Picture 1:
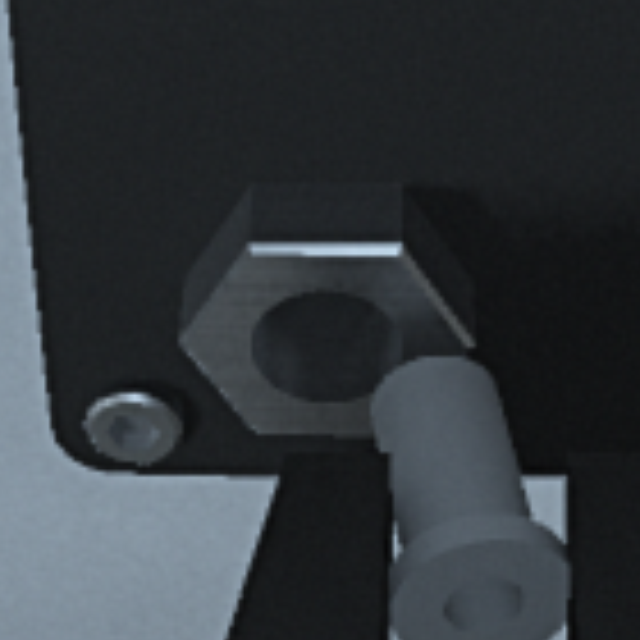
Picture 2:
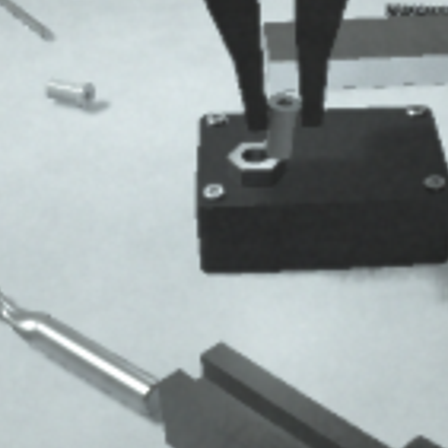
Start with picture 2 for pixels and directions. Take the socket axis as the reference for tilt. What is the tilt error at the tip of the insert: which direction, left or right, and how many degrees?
Left, 8°

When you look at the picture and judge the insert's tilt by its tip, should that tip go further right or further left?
The tip should go further right.

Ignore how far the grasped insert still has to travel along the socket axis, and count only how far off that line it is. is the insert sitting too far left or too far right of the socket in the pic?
too far right

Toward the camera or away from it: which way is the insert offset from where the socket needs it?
Toward

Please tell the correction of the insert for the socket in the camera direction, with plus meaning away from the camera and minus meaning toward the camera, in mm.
+2.6 mm
